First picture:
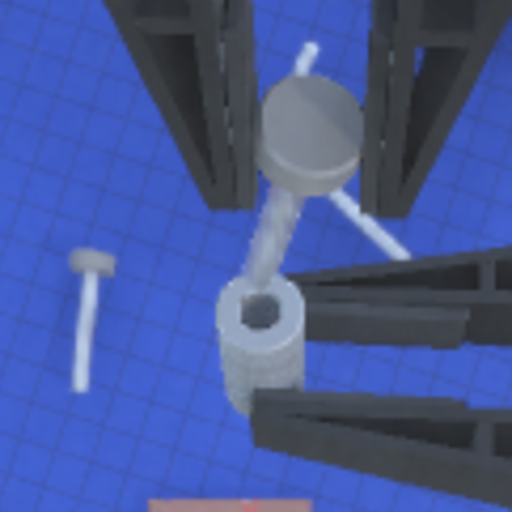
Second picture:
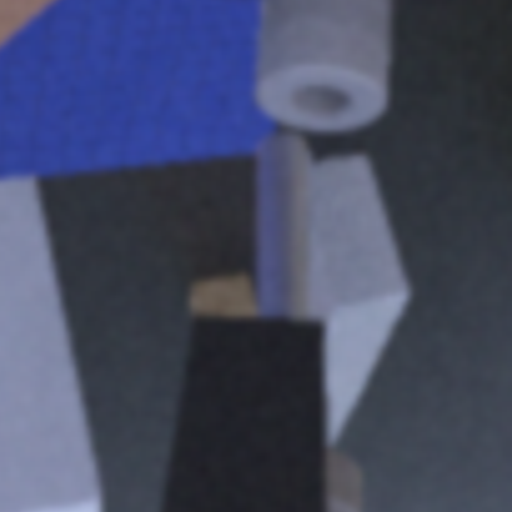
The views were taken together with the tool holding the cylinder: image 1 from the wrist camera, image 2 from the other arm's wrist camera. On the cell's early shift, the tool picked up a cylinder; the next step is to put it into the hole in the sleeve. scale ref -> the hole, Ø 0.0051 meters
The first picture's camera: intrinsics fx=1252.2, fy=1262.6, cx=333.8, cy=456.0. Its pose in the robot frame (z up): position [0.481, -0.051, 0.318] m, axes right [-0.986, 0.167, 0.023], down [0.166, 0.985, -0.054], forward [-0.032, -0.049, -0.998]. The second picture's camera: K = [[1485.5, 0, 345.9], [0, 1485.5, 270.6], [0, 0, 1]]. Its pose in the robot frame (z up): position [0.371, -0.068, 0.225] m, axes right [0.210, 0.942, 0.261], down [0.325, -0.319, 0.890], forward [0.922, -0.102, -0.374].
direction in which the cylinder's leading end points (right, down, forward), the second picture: [-0.03, -0.84, 0.54]
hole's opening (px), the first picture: (259, 309)
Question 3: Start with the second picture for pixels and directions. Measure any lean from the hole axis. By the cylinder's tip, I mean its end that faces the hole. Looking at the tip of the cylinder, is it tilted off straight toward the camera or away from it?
Away
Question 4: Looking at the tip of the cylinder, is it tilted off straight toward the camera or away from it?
Away
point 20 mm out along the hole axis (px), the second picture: (306, 324)
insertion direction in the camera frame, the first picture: [-0.02, 0.36, 0.93]
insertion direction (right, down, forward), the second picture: [0.05, -0.93, 0.37]
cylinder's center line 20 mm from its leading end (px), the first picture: (288, 194)
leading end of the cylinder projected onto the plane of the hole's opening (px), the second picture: (286, 101)
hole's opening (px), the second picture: (320, 102)
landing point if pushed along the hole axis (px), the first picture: (261, 289)
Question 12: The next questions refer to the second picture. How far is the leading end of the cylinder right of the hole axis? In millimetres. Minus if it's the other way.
-2.8
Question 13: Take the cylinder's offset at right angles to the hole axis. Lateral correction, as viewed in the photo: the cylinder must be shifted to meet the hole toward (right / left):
Right
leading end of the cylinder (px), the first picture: (259, 272)
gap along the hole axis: 4.3 mm
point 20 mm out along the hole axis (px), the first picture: (253, 223)
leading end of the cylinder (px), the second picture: (283, 146)
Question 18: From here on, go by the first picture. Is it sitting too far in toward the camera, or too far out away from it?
Too far out away from it
